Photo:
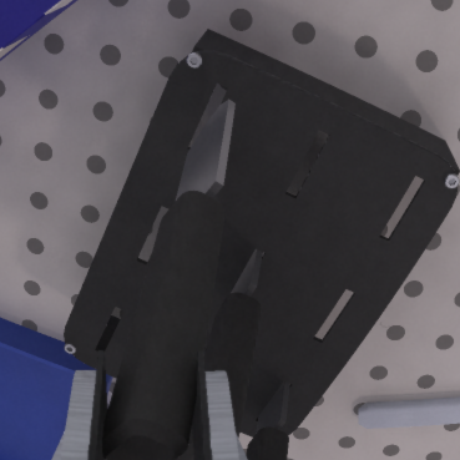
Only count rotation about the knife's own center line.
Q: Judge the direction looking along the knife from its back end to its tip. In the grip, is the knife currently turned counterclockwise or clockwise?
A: clockwise
